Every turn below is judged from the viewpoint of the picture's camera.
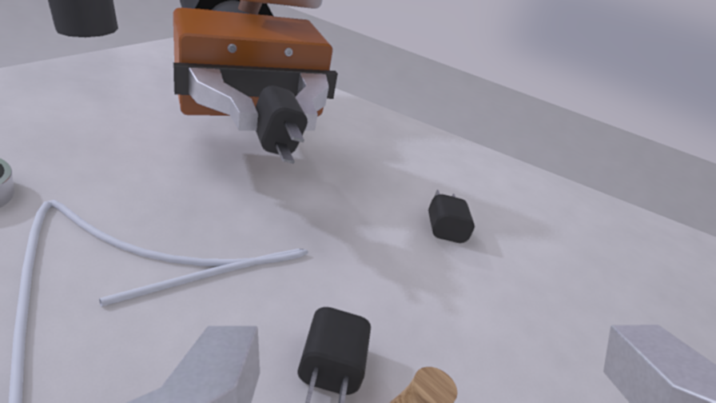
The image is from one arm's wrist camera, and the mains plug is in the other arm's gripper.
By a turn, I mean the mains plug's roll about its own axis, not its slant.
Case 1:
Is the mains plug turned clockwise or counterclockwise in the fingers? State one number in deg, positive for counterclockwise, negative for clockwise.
-16
